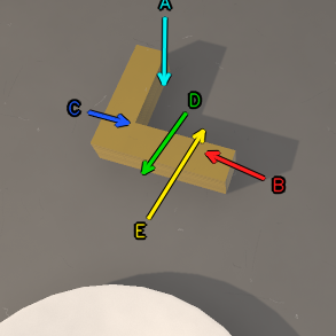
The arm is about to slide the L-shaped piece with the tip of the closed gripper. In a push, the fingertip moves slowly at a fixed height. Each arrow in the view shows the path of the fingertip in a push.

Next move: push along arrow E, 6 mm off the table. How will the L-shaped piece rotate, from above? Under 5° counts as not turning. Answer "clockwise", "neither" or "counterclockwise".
counterclockwise
